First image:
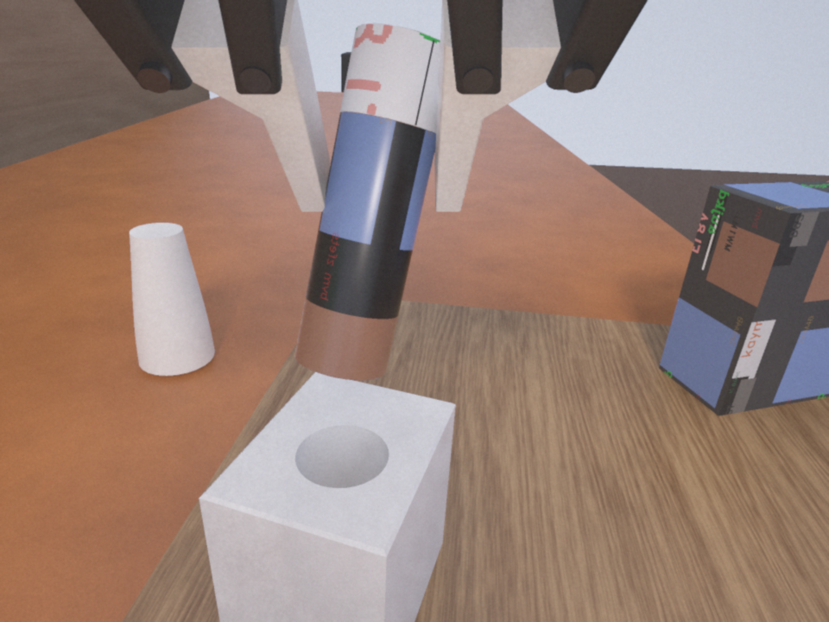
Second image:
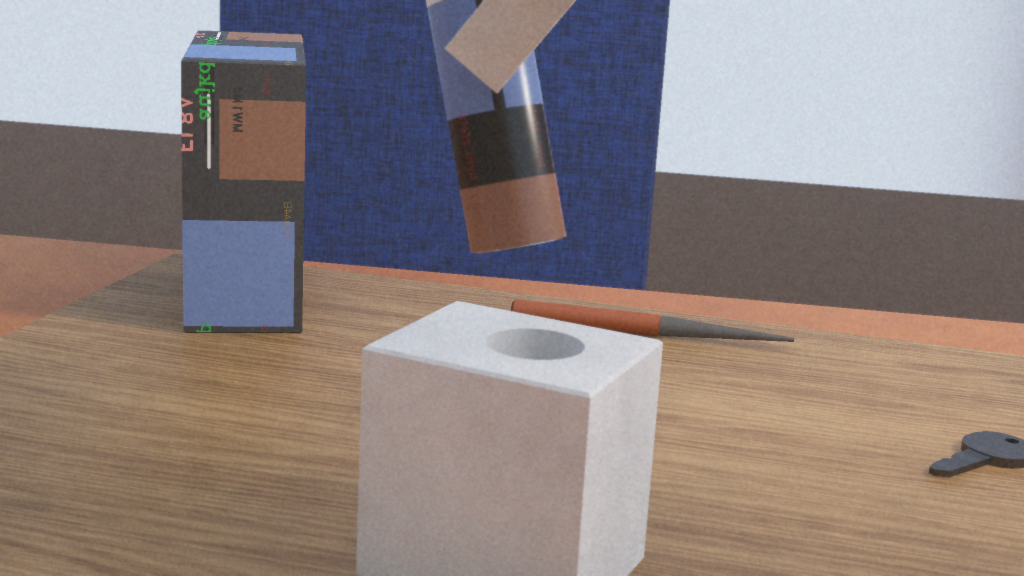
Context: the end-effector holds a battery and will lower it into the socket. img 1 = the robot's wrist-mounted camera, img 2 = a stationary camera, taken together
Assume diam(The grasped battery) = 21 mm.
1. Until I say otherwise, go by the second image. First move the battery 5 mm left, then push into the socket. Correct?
Not yet. That move goes the wrong way. Tilt the battery's upper end 13 degrees right and 12 degrees toward the camera, pivoting on its tip. Shift the battery 5 mm right. Then push it straight in.
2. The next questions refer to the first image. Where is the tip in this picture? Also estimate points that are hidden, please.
(340, 364)
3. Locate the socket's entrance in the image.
(342, 454)
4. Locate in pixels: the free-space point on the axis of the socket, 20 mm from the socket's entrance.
(341, 384)
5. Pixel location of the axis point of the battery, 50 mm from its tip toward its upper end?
(386, 141)
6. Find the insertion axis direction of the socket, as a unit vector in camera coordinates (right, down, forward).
[-0.05, 0.89, 0.45]
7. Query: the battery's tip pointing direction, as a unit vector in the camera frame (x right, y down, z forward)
[-0.22, 0.96, 0.20]
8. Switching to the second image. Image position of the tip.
(518, 245)
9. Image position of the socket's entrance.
(535, 343)
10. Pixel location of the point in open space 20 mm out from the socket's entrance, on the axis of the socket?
(540, 256)
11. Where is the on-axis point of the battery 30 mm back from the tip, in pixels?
(494, 108)
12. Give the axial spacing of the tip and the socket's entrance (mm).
22 mm
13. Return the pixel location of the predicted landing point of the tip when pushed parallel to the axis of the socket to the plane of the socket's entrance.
(513, 342)
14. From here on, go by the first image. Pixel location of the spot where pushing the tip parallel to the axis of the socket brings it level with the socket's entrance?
(341, 440)
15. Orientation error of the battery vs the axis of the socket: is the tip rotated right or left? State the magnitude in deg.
left, 12 degrees
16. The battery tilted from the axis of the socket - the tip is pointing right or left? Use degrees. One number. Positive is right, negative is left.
-12
